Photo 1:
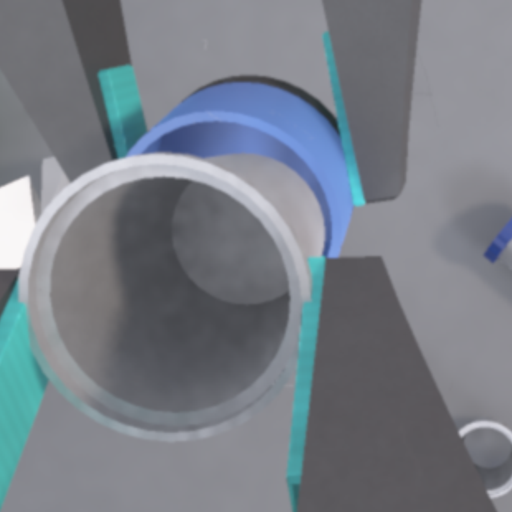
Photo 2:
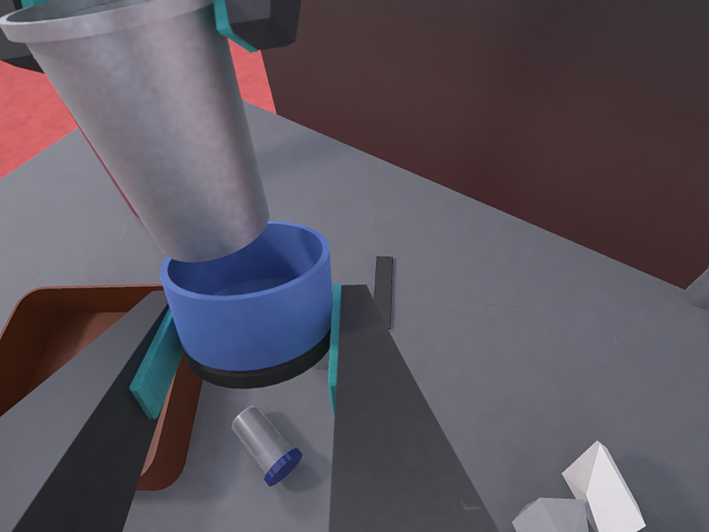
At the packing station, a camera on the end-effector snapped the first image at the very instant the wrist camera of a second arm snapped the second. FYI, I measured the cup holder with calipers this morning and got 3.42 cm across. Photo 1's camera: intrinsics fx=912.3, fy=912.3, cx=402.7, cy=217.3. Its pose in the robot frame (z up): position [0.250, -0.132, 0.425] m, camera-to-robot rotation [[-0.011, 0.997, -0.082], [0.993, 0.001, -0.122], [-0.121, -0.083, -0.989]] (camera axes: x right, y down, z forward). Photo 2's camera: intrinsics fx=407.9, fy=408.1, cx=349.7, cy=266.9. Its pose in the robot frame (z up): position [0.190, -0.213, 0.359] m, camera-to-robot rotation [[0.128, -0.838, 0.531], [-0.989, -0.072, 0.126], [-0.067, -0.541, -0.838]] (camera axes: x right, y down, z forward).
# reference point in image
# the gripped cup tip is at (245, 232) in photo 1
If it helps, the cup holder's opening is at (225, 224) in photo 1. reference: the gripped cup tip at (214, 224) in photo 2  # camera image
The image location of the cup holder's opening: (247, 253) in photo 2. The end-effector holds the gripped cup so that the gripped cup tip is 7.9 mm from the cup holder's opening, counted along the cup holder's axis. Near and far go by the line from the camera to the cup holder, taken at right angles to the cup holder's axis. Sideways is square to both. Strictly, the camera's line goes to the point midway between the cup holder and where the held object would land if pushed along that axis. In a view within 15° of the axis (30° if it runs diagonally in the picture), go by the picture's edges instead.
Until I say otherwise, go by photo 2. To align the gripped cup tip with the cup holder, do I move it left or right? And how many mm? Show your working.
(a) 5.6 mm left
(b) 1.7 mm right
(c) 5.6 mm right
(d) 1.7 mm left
Tip at (214, 224), cup holder at (247, 253)
Gap along the axis ≈ 7.9 mm
Pushed straight in, it lands at (222, 257)
Its miss has a component of 25.6 px left
Scale that way ≈ 4.6 px/mm
Offset = 25.6 / 4.6 = 5.6 mm
Final answer: c
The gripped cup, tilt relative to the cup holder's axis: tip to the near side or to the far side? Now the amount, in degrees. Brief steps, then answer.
If it were straight, the gripped cup would be seen about 68° from end-on
It's seen about 58° from end-on
Its back end leans 68 - 58 = 10° to the near side, so its tip points to the far side
Final answer: 10° to the far side
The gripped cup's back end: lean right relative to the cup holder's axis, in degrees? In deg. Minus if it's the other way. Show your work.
Tip at (214, 224)
30 mm back along its center line: (152, 79)
If it were straight, that would be at (179, 70)
The difference has a component of 26.9 px left
At about 6.19 px/mm, that's 26.9 / 6.19 = 4.3 mm
Its back end leans asin(4.3 / 30) = 8° that way, so its tip points right
Final answer: -8
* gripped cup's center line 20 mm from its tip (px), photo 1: (213, 259)
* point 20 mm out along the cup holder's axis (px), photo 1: (190, 280)
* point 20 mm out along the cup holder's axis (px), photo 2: (230, 166)
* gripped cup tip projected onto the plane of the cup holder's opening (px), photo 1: (257, 212)
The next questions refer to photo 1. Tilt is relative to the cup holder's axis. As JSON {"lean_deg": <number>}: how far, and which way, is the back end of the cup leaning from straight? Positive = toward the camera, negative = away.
{"lean_deg": 12}
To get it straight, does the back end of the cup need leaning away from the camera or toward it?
Away from the camera
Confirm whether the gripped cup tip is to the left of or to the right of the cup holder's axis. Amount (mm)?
3.2 mm right
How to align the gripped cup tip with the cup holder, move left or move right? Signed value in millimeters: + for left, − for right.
3.2
